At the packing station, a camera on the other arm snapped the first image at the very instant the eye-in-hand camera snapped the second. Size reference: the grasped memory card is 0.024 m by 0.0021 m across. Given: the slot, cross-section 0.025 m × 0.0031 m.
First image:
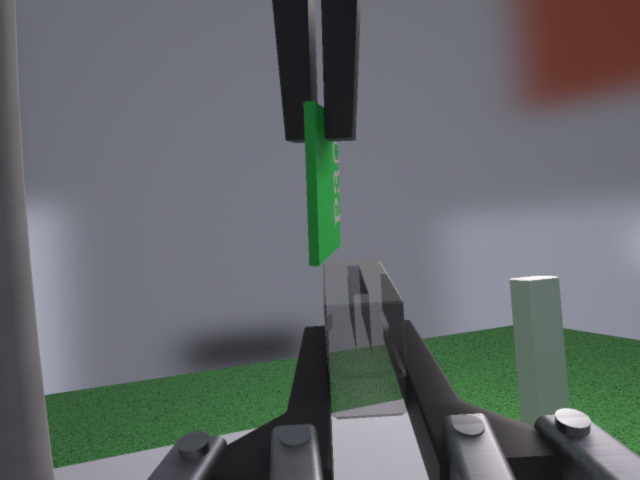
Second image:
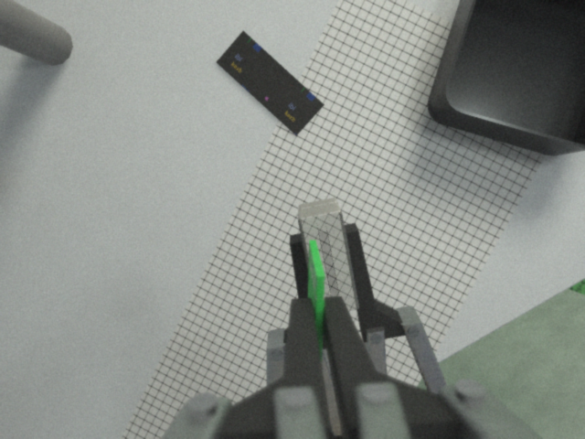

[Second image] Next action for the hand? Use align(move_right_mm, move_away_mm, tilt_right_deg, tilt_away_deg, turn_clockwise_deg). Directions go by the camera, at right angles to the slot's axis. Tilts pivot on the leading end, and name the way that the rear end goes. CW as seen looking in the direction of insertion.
align(6.4, -0.1, -2, 1, -12)
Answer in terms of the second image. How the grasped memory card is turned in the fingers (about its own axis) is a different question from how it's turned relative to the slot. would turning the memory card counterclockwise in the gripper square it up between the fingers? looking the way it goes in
yes
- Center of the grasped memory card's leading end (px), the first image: (326, 255)
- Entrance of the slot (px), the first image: (356, 278)
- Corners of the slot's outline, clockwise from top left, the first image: (346, 266), (358, 265), (368, 293), (353, 294)
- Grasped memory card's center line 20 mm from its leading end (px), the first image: (324, 165)
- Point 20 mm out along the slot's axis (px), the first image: (351, 190)
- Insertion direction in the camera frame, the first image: [0.07, 0.98, 0.17]
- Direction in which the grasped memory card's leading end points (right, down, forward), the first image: [0.03, 0.99, 0.15]
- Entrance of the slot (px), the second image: (329, 265)
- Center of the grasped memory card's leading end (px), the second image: (311, 274)
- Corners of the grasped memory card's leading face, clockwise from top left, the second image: (309, 239), (315, 240), (313, 308), (307, 308)
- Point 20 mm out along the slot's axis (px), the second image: (334, 290)
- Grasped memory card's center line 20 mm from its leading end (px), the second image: (315, 299)
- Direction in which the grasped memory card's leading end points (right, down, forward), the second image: [-0.02, -0.23, 0.97]
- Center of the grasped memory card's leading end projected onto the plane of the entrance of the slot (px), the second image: (311, 268)
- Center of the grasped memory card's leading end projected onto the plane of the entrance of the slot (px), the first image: (328, 279)
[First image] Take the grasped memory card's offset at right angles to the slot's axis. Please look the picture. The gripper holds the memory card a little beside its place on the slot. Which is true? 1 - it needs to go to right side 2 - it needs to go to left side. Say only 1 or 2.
1
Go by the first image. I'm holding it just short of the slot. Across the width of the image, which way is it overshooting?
To the left.
